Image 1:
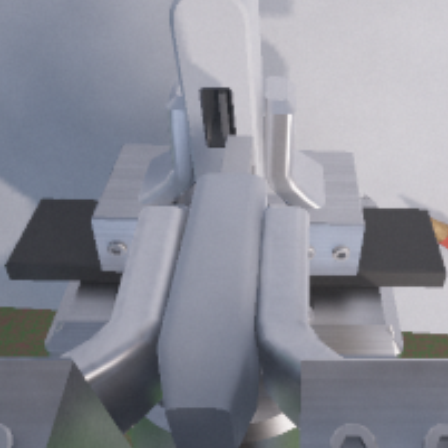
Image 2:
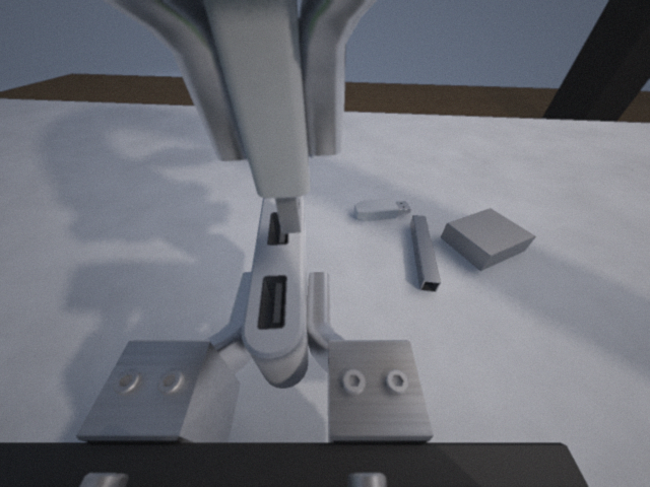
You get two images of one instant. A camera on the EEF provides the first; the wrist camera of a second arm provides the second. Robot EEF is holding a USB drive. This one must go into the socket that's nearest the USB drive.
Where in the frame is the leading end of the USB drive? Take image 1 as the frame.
(242, 162)

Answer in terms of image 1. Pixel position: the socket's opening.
(218, 118)

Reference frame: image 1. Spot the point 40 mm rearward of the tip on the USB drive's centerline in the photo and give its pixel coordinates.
(209, 387)

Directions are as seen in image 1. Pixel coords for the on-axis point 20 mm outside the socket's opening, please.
(205, 197)

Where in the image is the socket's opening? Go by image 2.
(279, 227)

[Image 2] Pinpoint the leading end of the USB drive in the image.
(292, 216)

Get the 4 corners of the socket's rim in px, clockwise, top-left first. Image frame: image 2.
(272, 213), (288, 212), (287, 243), (268, 244)

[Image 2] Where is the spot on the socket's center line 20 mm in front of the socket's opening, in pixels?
(267, 161)

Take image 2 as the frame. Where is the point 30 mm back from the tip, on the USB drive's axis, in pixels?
(269, 74)

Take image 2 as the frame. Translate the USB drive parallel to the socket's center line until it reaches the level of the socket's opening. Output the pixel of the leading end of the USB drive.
(294, 237)

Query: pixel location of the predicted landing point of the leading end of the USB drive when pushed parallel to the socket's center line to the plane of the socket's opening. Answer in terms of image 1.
(245, 136)

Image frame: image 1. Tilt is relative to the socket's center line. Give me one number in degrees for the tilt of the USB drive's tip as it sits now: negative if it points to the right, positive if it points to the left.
-1.8°

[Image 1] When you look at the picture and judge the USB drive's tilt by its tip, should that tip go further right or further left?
The tip should go further left.

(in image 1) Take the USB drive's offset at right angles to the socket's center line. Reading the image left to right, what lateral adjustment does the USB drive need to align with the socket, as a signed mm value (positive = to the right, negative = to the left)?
-5 mm

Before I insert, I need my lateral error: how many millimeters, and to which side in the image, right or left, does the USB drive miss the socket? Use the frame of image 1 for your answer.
5 mm, right

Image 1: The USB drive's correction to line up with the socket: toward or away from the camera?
Toward

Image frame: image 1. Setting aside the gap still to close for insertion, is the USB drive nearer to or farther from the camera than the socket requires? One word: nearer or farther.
farther

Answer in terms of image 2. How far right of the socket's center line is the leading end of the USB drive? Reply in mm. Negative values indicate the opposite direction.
4
